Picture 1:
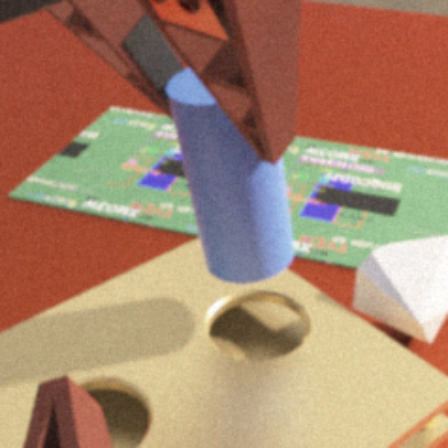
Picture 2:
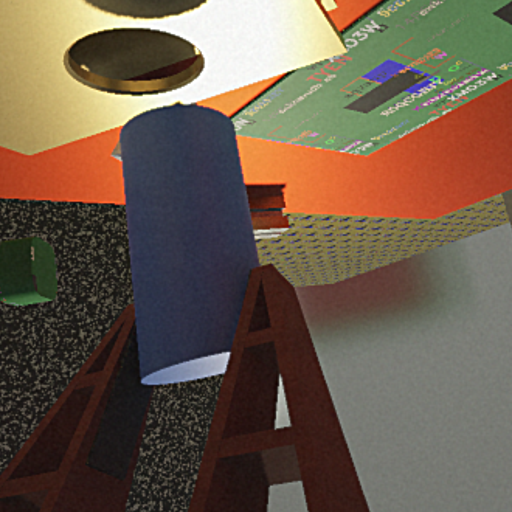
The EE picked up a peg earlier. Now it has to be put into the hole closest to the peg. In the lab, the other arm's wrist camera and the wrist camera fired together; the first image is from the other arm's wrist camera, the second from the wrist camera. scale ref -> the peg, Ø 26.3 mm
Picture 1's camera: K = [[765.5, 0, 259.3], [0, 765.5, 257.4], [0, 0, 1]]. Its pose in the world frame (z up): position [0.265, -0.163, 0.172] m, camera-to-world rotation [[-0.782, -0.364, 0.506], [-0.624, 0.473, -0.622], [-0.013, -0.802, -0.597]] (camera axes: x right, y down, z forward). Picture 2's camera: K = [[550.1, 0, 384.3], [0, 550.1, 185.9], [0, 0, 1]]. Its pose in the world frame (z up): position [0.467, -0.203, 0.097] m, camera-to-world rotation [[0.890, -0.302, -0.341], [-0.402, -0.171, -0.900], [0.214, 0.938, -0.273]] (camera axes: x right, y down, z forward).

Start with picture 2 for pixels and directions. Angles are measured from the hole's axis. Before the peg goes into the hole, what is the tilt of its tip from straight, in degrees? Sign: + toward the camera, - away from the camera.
-7°
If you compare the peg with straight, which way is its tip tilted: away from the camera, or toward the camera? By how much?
Away from the camera, 7 degrees
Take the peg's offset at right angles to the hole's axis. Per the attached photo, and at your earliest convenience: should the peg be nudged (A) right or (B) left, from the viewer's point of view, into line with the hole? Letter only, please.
B
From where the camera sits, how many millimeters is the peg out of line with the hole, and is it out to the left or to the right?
7.6 mm, to the right
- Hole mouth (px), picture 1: (257, 323)
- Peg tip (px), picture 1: (249, 255)
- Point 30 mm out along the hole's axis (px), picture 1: (256, 242)
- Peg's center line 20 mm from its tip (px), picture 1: (239, 198)
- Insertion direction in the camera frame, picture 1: [0.01, 0.80, 0.60]
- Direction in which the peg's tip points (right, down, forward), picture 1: [0.13, 0.79, 0.60]
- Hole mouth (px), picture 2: (137, 65)
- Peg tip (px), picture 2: (179, 134)
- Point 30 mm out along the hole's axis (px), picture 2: (149, 177)
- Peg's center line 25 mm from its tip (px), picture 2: (192, 230)
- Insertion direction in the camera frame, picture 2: [-0.21, -0.94, 0.27]
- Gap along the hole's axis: 20.1 mm
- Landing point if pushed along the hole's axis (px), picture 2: (170, 62)
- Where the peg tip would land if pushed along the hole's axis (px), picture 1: (250, 307)
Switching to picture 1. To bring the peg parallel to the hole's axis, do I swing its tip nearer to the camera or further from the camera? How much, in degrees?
0°
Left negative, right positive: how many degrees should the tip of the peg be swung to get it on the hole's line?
-7°
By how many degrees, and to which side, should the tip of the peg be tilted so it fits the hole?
7° to the left
